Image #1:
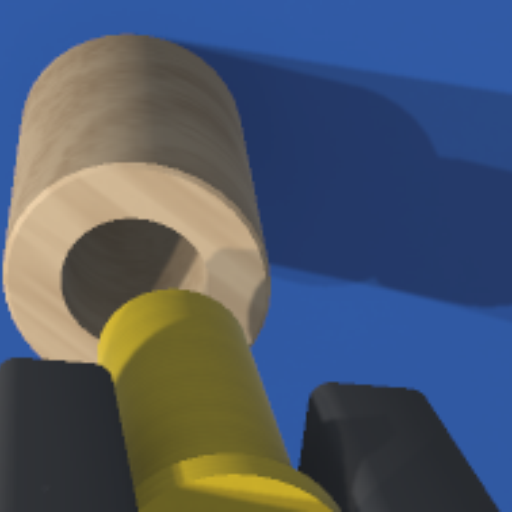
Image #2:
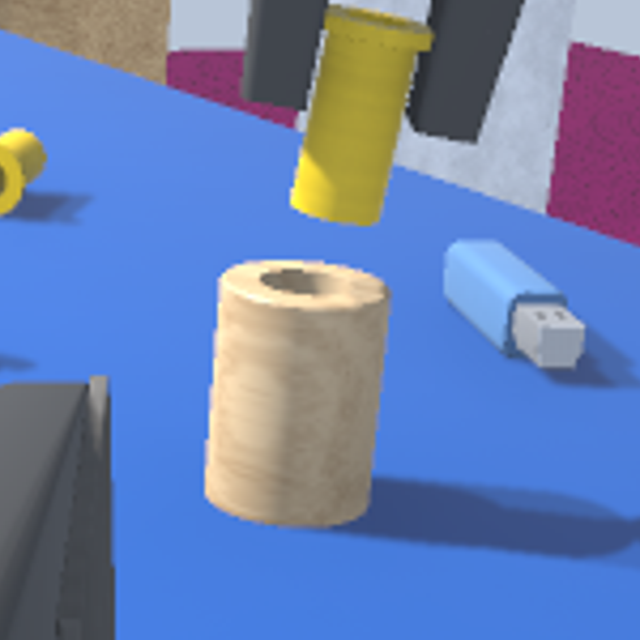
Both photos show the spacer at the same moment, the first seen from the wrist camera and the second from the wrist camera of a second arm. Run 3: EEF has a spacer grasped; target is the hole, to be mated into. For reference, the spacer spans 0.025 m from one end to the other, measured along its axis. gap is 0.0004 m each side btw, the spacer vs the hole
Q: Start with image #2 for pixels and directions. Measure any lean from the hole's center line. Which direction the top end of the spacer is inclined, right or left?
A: It is inclined to the right.

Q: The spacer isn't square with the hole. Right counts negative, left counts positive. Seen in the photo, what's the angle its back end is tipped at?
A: -7°

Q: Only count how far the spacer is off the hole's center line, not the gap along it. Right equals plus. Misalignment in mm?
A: 2.8 mm

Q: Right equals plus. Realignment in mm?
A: -2.8 mm
